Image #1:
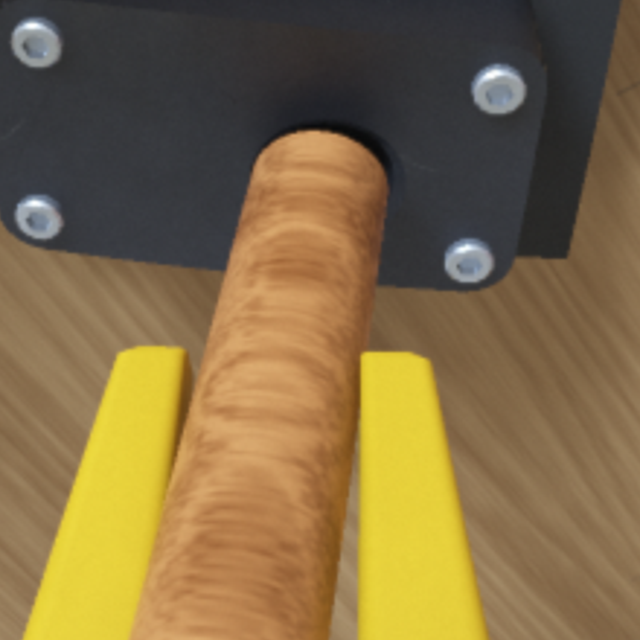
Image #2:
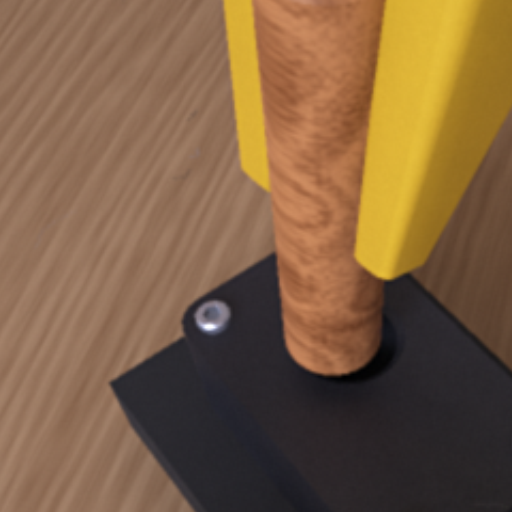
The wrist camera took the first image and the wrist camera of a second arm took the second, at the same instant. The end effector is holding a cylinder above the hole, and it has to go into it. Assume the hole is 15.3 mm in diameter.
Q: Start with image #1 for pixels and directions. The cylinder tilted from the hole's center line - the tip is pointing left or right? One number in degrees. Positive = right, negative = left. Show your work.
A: Tip at (320, 181)
50 mm back along its center line: (250, 534)
If it were straight, that would be at (298, 525)
The difference has a component of 47.3 px left
At about 12.27 px/mm, that's 47.3 / 12.27 = 3.9 mm
Its tail end leans asin(3.9 / 50) = 4° that way, so its tip points right
So: +4

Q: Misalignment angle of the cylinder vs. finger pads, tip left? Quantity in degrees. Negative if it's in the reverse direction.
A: -5

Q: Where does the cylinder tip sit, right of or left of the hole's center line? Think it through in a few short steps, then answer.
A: Tip at (320, 181), hole at (327, 184)
Gap along the axis ≈ 4.8 mm
Pushed straight in, it lands at (322, 157)
Its miss has a component of 7.0 px left
Scale that way ≈ 8.79 px/mm
Offset = 7.0 / 8.79 = 0.8 mm
So: left

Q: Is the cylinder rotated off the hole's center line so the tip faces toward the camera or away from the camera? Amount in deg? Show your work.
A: If it were straight, the cylinder would be seen about 36° from end-on
It's seen about 38° from end-on
Its tail end leans 38 - 36 = 2° away from the camera, so its tip points toward the camera
So: toward, 2°

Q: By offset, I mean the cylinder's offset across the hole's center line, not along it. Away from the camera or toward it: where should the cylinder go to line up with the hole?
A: Away from it

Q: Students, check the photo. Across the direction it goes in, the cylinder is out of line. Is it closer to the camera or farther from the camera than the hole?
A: Closer
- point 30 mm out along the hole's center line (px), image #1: (317, 359)
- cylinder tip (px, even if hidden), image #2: (333, 336)
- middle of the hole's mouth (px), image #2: (350, 337)
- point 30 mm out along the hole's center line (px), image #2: (333, 213)
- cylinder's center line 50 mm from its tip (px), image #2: (327, 100)
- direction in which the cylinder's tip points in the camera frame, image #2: [-0.03, 0.53, 0.85]
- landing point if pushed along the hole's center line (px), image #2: (335, 353)

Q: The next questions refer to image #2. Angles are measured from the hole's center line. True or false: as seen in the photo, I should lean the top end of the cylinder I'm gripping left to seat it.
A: True

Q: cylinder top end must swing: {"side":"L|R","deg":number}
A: {"side":"L","deg":4}
